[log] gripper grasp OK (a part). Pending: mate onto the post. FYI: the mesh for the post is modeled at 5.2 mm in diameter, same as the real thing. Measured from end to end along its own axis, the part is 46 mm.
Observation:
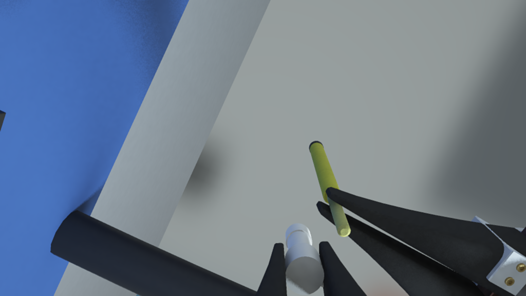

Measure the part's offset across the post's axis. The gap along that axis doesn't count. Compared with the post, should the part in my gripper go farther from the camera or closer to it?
It should go farther from the camera.

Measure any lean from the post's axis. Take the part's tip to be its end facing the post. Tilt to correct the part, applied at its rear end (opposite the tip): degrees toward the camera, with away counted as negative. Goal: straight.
-11°

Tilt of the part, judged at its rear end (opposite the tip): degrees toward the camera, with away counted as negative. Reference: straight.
11°
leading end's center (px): [297, 235]
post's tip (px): [344, 232]
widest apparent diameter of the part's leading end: 25 px
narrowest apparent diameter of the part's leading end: 24 px
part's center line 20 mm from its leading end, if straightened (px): [301, 261]
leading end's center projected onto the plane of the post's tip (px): [296, 226]
